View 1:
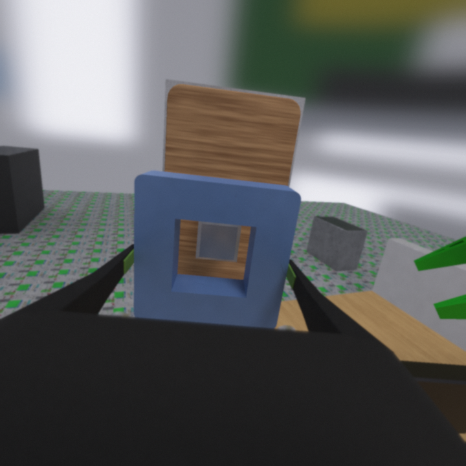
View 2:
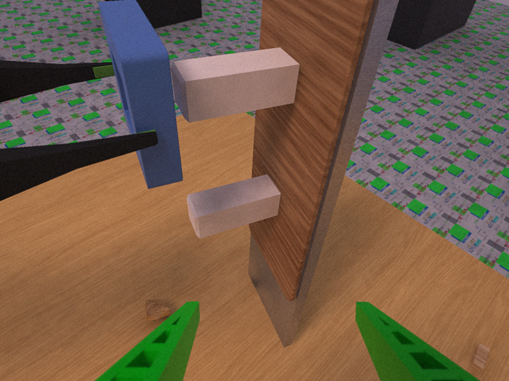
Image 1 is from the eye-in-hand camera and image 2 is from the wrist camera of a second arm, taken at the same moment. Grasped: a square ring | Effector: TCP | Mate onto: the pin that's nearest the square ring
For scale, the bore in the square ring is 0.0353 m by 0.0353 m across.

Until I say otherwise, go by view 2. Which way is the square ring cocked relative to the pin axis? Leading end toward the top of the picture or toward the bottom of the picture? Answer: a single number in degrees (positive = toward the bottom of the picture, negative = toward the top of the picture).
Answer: 0.2

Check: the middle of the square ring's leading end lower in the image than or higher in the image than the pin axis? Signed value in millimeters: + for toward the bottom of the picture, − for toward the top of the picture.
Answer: -2
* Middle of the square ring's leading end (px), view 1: (213, 246)
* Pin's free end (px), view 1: (218, 242)
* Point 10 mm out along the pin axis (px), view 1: (217, 249)
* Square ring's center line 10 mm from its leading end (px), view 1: (213, 253)
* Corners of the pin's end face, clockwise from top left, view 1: (201, 223), (237, 227), (233, 260), (199, 256)
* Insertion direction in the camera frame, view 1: [-0.03, -0.32, 0.95]
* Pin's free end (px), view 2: (177, 92)
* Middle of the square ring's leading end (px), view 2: (159, 91)
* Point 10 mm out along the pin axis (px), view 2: (158, 95)
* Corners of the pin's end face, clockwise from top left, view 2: (170, 67), (180, 83), (184, 118), (174, 100)
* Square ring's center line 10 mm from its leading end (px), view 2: (139, 94)
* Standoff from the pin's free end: 9 mm
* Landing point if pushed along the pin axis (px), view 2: (176, 88)
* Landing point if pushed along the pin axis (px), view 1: (214, 240)
